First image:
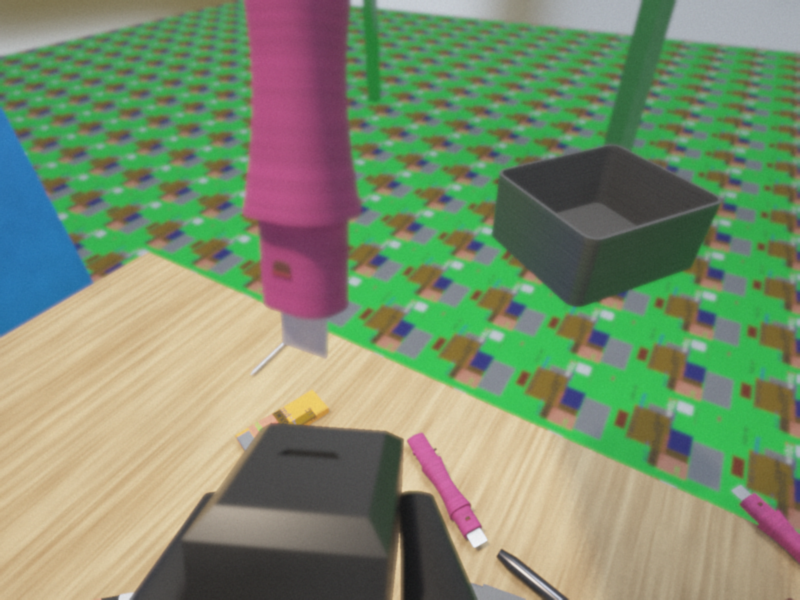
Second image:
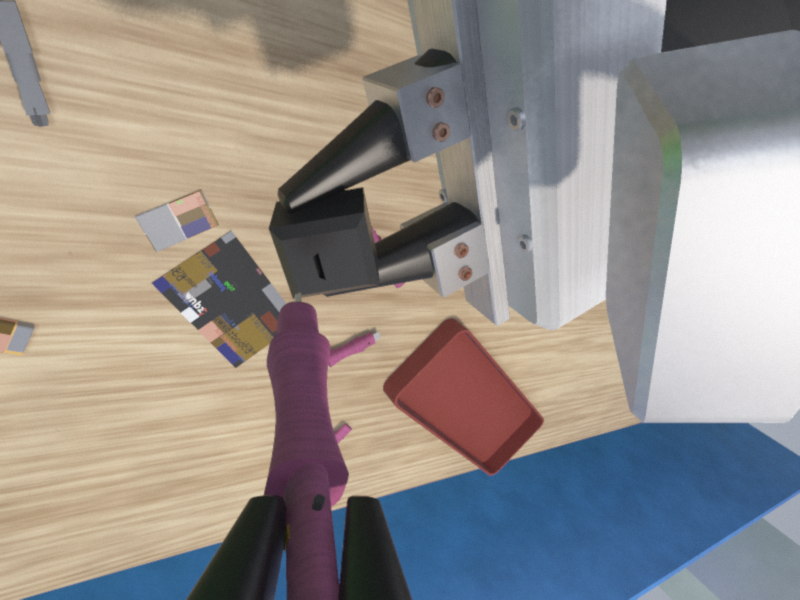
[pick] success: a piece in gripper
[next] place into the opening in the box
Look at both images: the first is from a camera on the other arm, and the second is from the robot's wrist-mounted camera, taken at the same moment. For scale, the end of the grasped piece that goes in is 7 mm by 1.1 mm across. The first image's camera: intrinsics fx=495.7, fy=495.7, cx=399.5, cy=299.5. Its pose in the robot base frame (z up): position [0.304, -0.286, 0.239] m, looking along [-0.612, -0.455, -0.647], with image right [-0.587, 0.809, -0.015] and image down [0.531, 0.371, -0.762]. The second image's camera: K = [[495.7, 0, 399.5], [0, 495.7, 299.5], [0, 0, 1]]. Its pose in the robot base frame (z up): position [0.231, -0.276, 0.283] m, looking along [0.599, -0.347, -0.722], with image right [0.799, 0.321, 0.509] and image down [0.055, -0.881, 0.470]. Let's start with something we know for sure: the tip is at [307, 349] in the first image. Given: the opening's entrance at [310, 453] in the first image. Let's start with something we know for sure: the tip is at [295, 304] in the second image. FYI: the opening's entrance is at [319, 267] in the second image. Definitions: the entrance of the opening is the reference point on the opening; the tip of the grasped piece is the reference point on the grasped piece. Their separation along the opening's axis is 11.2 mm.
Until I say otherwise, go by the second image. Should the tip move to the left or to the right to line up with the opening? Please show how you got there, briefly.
Tip at [295, 304], opening at [319, 267]
Gap along the axis ≈ 11.2 mm
Pushed straight in, it lands at [299, 276]
Its miss has a component of 18.0 px to the left
Scale that way ≈ 4.38 px/mm
Offset = 18.0 / 4.38 = 4.1 mm
Final answer: right

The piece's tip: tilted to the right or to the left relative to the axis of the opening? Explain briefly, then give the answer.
Tip at [295, 304]
50 mm back along its center line: [308, 513]
If it were straight, that would be at [261, 528]
The difference has a component of 44.6 px to the right
At about 7.59 px/mm, that's 44.6 / 7.59 = 5.9 mm
Its tail end leans asin(5.9 / 50) = 7° that way, so its tip points to the left
Final answer: left

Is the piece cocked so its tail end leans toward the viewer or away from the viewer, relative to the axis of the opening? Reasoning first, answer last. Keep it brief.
Tip at [295, 304]
50 mm back along its center line: [308, 513]
If it were straight, that would be at [261, 528]
The difference has a component of 13.6 px toward the viewer
At about 4.08 px/mm, that's 13.6 / 4.08 = 3.3 mm
Its tail end leans asin(3.3 / 50) = 4° that way, so its tip points away from the viewer
Final answer: toward

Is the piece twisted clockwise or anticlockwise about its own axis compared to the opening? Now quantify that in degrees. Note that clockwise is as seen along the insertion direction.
clockwise, 26°

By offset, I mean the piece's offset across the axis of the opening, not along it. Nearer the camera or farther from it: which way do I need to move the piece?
Nearer the camera.
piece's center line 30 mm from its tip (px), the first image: [299, 84]
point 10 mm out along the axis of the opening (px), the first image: [309, 375]
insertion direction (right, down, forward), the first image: [-0.03, 0.97, 0.24]
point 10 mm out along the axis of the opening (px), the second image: [316, 292]
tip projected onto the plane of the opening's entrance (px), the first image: [308, 432]
